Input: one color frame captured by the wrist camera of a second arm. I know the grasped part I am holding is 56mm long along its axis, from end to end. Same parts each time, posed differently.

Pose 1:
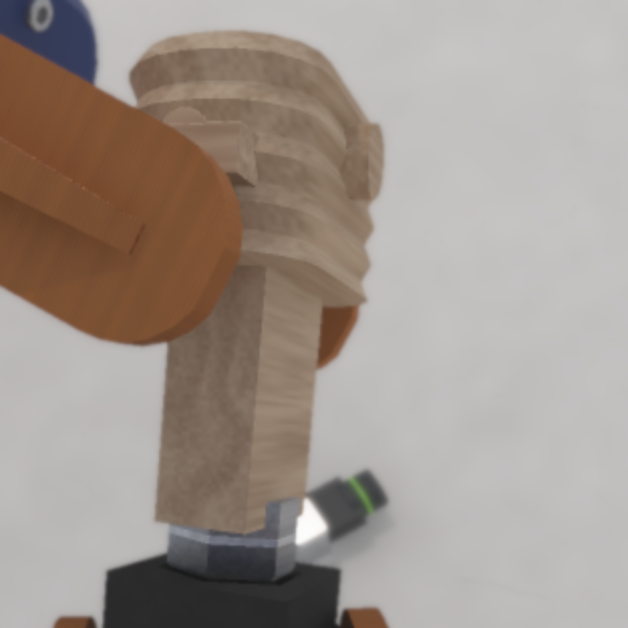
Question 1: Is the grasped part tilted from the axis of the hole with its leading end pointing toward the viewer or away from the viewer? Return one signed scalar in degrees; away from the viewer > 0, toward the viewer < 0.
0
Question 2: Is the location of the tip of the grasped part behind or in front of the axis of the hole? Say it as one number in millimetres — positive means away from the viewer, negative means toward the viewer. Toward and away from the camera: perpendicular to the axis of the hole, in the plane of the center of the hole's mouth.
0.0
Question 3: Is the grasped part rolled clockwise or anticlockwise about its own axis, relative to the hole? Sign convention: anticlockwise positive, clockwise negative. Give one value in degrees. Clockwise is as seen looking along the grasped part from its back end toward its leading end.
0
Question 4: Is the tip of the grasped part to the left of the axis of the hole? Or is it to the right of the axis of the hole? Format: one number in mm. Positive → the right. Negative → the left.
0.0
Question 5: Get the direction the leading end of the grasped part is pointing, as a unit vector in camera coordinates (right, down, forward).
[-0.08, 0.99, 0.07]

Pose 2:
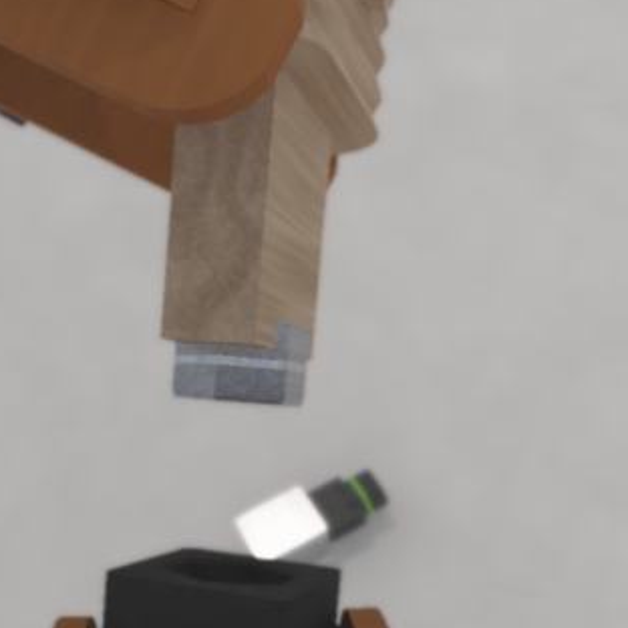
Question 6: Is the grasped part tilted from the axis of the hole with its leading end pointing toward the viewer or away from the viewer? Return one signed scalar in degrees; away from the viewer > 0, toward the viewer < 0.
0
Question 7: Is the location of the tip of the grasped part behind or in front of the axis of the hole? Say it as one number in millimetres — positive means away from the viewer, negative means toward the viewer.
-1.7
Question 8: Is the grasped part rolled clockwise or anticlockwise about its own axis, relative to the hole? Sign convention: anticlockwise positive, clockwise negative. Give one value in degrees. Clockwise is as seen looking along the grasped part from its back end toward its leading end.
0
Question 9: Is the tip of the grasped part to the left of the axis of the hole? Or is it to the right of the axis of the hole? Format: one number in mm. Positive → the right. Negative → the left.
-0.7
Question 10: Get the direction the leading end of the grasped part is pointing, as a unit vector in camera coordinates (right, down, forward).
[-0.08, 0.99, 0.07]
